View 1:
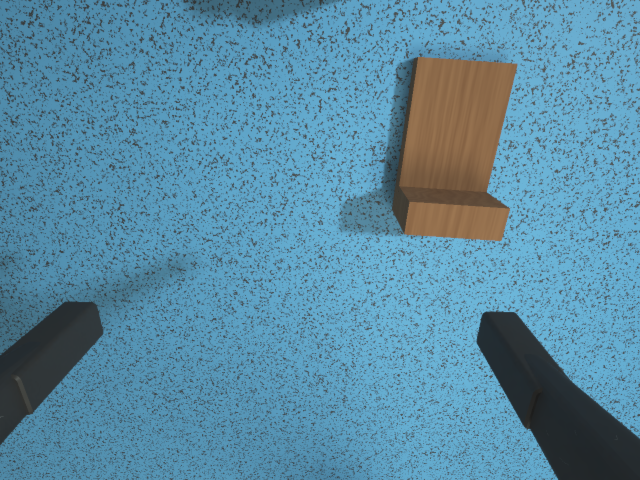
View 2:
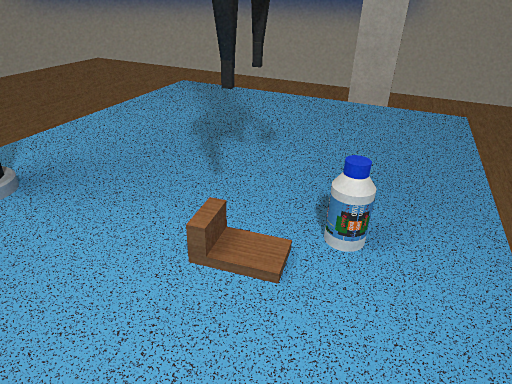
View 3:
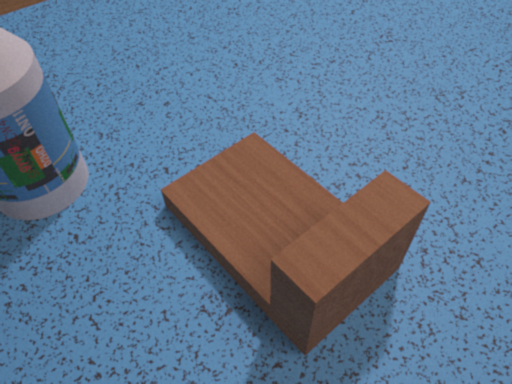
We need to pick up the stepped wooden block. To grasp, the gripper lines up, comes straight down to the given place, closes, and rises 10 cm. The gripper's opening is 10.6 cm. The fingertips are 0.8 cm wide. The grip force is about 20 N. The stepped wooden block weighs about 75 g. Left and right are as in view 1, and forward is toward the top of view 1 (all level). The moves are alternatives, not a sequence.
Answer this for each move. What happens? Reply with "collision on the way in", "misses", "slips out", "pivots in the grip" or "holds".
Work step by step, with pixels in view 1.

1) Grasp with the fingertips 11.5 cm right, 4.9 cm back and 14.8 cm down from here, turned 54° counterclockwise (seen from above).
Open fingertips: [425, 310] and [540, 199]
Their height above the table: 2.9 cm
Way in: clear.
Between the pads: nothing. They close 0.7 cm to the side of it.
Answer: misses

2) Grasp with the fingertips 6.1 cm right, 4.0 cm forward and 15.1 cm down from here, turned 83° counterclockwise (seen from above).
Open fingertips: [394, 205] and [434, 22]
Their height above the table: 2.6 cm
Way in: a finger hits the stepped wooden block at [407, 218].
Answer: collision on the way in

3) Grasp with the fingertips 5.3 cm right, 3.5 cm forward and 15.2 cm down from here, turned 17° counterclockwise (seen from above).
Open fingertips: [314, 154] and [485, 104]
Their height above the table: 2.4 cm
Way in: clear.
Between the pads: nothing. They close 1.1 cm short of it.
Answer: misses
